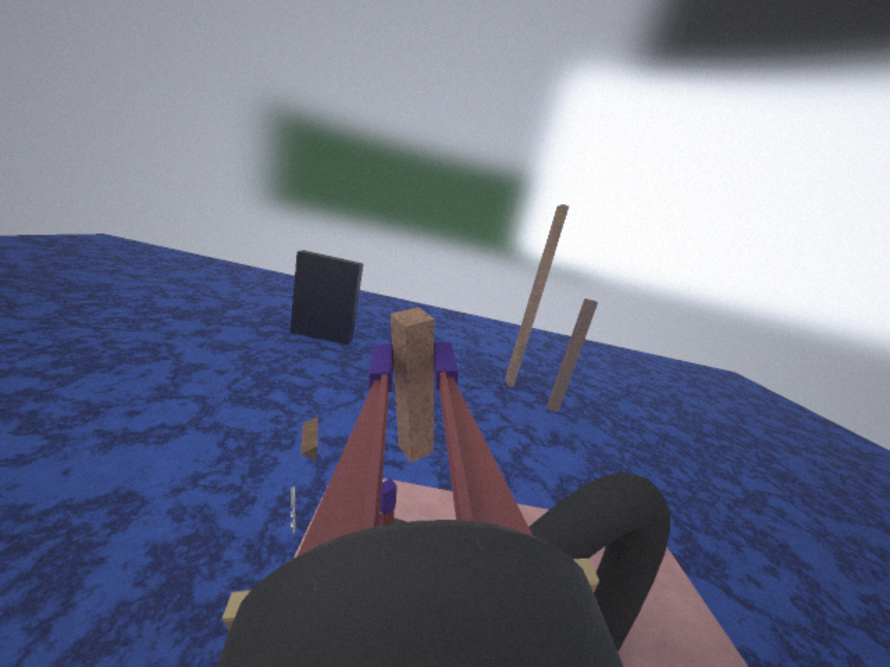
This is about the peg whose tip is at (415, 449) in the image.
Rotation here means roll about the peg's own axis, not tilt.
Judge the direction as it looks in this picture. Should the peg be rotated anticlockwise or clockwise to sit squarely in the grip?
clockwise
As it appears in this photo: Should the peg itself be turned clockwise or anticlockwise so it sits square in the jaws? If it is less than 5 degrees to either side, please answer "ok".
clockwise
